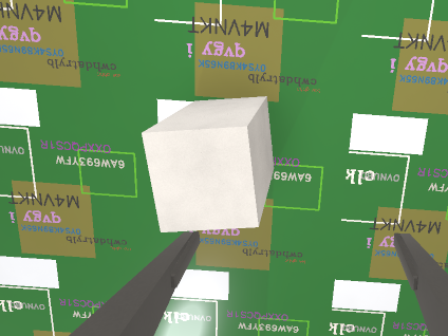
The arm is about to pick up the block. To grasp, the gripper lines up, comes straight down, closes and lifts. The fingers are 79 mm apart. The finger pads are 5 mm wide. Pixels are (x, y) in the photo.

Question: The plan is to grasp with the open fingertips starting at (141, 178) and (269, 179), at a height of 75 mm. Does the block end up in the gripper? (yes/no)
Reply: yes
